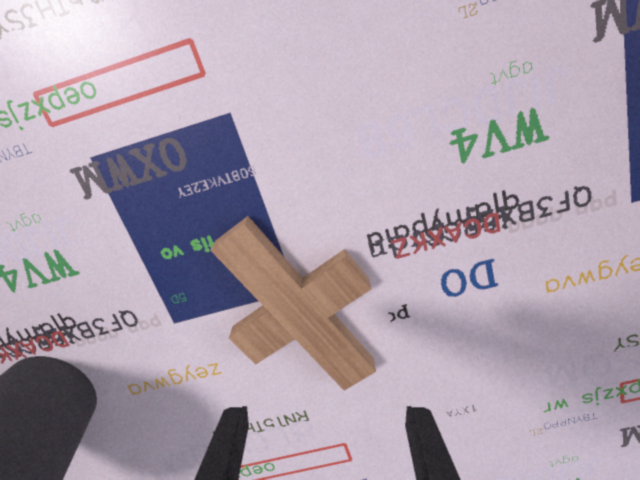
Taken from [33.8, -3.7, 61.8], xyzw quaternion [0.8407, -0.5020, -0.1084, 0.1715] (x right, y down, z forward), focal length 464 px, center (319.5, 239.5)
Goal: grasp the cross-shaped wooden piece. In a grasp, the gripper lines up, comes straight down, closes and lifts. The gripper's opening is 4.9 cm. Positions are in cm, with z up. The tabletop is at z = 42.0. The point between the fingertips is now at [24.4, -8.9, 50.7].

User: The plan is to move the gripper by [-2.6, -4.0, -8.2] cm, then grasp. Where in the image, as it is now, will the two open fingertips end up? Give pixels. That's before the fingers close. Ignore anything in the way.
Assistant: [323, 358] and [419, 358]

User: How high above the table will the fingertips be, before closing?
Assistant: 0.5 cm

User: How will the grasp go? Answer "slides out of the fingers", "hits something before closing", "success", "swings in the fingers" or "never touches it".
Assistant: hits something before closing

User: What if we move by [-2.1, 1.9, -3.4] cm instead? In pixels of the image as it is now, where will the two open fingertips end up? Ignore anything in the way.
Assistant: [195, 369] and [321, 369]

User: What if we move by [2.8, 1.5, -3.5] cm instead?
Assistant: [257, 274] and [395, 274]

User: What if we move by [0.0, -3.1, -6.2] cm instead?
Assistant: [333, 338] and [443, 338]

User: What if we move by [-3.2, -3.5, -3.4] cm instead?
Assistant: [304, 435] and [421, 435]

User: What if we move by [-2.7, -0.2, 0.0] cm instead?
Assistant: [220, 473] and [366, 473]

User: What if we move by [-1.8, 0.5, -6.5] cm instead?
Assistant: [244, 331] and [352, 330]
